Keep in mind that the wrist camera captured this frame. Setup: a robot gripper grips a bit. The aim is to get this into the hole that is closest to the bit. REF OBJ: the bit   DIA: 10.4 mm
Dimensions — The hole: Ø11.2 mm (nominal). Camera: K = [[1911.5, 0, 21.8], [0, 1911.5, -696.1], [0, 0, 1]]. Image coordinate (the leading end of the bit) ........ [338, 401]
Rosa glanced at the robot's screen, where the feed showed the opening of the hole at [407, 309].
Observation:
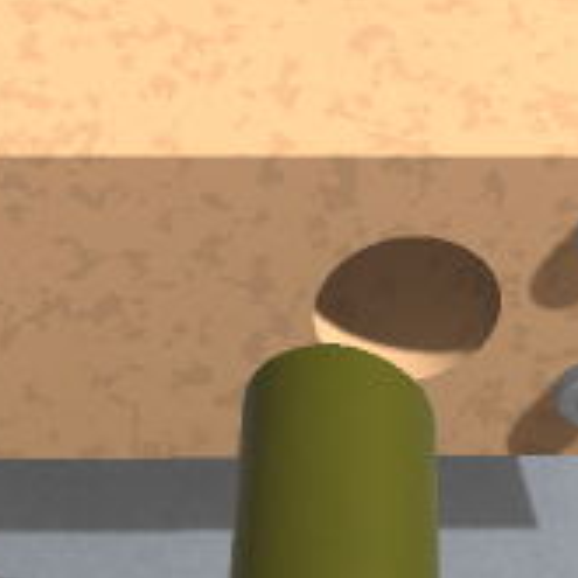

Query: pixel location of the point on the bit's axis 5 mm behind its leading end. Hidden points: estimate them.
[336, 483]
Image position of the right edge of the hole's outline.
[500, 290]
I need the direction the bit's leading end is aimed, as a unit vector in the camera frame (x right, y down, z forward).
[0.17, -0.33, 0.93]
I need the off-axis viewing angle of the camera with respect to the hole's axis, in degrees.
48
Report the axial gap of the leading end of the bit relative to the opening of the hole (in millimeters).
7.9
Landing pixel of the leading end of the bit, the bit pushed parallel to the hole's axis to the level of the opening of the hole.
[314, 284]
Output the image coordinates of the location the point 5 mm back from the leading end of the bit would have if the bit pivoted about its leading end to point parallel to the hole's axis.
[356, 484]
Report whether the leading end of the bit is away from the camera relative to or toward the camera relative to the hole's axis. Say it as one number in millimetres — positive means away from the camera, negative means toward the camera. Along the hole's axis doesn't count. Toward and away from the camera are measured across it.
-3.4
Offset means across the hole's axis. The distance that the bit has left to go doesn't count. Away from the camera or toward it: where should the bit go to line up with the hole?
Away from it
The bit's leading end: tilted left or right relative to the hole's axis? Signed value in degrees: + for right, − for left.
11
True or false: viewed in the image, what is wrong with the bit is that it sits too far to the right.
False
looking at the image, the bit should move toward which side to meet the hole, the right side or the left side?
the right side
